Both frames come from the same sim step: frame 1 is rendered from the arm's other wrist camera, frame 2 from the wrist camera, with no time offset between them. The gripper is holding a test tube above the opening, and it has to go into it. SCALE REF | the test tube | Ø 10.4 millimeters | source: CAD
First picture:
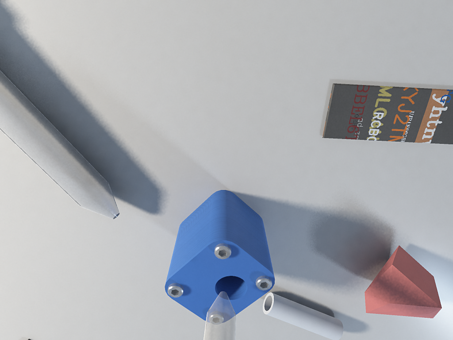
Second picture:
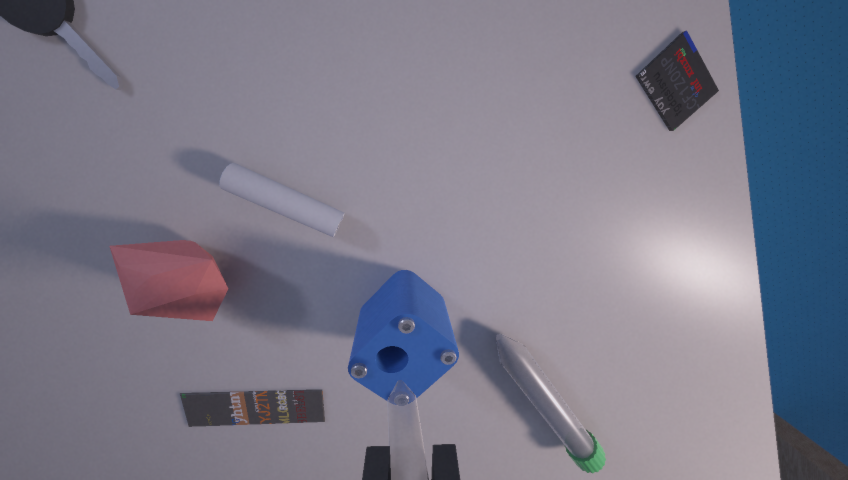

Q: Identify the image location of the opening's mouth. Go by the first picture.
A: [231, 288]
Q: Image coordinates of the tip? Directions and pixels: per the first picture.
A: [223, 293]
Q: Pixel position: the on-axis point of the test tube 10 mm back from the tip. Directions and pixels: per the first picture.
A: [221, 317]
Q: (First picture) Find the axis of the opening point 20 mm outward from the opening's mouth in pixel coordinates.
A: [232, 332]
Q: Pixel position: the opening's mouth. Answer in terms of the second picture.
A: [391, 359]
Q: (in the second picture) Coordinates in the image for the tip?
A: [400, 382]
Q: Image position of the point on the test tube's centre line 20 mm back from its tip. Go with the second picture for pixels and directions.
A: [404, 427]
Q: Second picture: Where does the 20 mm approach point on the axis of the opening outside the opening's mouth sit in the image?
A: [390, 401]
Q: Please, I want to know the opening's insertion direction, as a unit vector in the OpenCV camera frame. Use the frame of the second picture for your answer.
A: [-0.08, -0.32, 0.94]
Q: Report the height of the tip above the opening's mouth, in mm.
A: 7.3 mm
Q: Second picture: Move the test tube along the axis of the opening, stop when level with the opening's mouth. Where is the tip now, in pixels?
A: [400, 368]
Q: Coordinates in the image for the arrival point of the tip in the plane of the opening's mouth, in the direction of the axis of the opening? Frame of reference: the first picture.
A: [223, 279]
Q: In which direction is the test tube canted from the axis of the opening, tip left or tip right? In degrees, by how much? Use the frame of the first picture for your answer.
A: right, 3.6°
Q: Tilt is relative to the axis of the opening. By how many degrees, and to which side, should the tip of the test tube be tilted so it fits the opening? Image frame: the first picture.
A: 3.6° to the left
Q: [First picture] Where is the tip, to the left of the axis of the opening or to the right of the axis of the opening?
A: left
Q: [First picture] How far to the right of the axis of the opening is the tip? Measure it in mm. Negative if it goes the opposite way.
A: -3.1
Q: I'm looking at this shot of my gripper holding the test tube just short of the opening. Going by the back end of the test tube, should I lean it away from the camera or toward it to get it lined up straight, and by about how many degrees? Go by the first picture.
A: Toward the camera, 4.0°
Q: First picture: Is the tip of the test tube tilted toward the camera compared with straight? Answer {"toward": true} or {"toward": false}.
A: {"toward": true}
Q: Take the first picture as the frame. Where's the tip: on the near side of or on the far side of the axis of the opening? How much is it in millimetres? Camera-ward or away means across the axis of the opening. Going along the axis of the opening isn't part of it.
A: near side, 4.8 mm
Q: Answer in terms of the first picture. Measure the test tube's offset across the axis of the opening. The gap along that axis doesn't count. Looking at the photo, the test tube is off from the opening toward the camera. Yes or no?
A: Yes
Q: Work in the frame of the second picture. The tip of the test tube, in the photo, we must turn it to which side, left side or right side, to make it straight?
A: right
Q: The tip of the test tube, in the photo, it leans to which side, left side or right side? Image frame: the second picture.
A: left
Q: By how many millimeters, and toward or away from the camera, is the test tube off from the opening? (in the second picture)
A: 4.7 mm away from the camera.
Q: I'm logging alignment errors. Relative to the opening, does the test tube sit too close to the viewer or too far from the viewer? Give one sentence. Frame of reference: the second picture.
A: It sits too far from the viewer.
